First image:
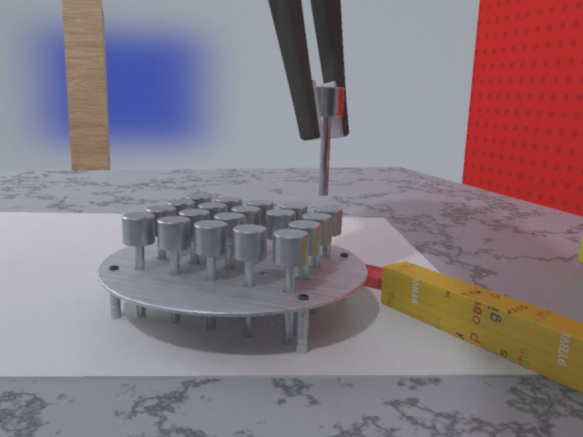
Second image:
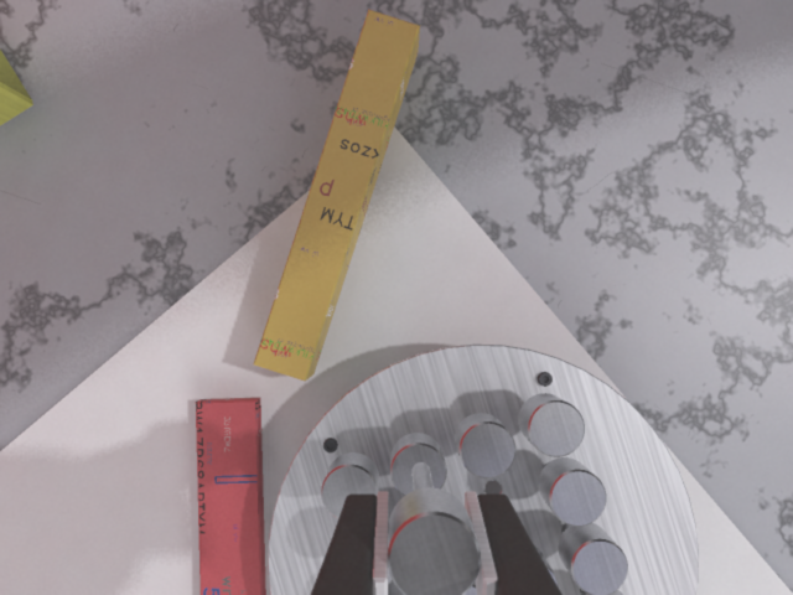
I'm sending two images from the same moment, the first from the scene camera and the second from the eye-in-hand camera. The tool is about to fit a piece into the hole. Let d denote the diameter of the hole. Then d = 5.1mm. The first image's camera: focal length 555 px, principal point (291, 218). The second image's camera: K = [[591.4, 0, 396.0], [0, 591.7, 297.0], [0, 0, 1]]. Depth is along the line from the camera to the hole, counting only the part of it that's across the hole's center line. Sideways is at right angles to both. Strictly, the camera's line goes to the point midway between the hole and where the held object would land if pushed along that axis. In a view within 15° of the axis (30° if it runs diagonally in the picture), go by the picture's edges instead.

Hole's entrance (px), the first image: (265, 272)
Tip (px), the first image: (323, 195)
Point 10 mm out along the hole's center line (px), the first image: (265, 253)
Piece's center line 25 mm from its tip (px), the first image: (325, 144)
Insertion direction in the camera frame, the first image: [-0.03, 0.98, 0.22]
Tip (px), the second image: (421, 471)
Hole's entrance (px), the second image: (493, 489)
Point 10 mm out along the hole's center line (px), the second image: (498, 499)
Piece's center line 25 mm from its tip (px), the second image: (426, 504)
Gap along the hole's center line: 37.9 mm
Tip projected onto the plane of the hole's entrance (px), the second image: (416, 437)
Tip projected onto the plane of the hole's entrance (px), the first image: (320, 268)
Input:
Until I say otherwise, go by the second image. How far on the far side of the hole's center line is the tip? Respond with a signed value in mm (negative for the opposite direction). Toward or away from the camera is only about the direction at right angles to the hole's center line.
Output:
-23.5
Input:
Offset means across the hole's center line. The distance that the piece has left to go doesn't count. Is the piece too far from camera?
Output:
No
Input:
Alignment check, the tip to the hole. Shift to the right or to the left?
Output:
Right
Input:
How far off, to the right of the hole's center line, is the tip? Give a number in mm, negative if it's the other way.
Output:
-17.2
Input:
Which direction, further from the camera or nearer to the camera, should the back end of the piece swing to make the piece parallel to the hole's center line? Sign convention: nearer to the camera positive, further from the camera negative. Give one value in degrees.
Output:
0
